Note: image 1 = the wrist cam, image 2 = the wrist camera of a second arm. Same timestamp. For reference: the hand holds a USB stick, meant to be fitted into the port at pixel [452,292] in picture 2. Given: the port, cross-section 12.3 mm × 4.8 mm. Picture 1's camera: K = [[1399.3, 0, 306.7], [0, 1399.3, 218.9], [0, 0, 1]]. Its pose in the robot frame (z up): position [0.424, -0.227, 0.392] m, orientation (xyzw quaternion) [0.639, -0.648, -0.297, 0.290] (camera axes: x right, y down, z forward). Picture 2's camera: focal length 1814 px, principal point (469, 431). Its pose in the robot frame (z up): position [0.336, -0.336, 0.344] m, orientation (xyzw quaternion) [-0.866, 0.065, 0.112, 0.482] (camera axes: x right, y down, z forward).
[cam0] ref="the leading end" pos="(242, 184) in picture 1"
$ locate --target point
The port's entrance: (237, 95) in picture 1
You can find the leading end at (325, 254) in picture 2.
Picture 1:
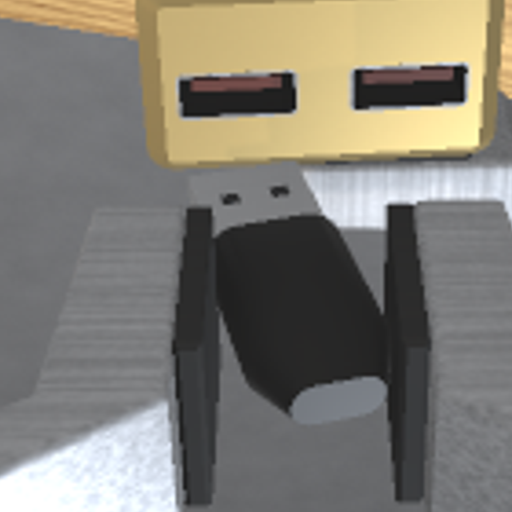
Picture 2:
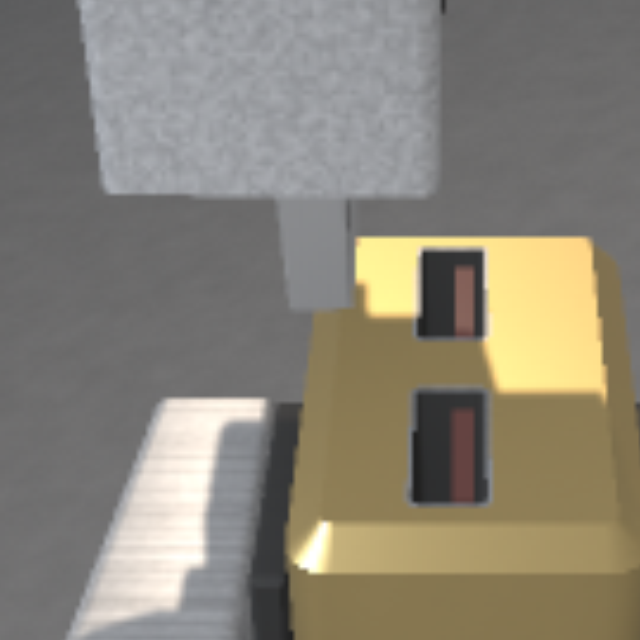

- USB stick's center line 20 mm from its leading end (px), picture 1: (291, 293)
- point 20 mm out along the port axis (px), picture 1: (246, 197)
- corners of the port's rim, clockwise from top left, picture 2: (421, 248), (484, 248), (485, 339), (417, 339)
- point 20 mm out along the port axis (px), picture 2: (450, 40)
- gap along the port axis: 3.3 mm
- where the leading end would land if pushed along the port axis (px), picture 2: (327, 292)
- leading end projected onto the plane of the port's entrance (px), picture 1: (241, 168)
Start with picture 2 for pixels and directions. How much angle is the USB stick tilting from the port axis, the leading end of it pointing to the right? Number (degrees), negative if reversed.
+2
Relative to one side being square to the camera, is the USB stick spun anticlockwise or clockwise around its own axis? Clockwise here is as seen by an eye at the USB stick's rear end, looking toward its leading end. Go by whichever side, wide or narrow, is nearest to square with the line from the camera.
clockwise
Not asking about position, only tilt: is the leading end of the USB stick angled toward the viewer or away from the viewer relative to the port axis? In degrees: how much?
11 degrees away
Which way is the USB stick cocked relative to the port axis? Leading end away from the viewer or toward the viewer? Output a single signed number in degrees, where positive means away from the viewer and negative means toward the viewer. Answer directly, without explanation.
+11
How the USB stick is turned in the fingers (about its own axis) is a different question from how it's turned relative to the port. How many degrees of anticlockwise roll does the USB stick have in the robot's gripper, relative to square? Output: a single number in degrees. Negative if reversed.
0
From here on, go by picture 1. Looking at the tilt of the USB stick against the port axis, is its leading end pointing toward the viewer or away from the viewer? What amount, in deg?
1 degree toward
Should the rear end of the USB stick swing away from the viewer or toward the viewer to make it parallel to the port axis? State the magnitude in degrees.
1 degree toward
